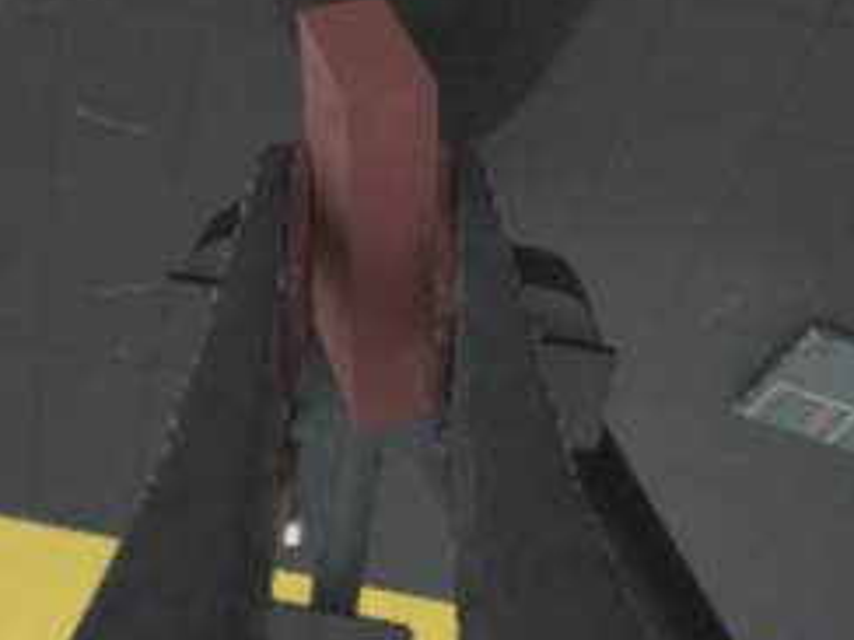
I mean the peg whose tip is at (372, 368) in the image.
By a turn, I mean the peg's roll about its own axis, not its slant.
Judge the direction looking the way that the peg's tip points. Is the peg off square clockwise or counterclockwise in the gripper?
Counterclockwise
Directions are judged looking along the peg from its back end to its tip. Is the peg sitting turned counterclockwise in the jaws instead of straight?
Yes
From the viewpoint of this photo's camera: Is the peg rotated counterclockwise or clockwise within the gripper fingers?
Counterclockwise
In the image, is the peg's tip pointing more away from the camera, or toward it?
Away
